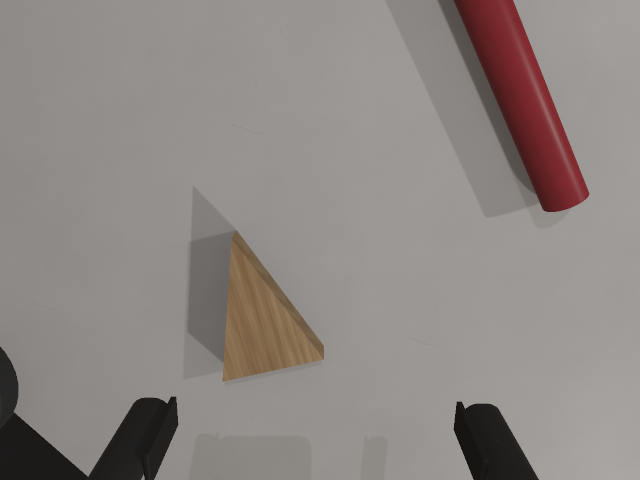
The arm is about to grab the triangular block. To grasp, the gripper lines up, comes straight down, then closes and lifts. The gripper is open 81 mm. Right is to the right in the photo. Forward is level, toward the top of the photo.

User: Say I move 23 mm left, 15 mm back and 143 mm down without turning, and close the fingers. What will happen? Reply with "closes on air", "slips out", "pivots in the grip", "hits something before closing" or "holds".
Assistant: holds

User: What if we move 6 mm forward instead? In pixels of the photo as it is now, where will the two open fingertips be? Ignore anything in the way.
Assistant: [175, 391] and [456, 396]
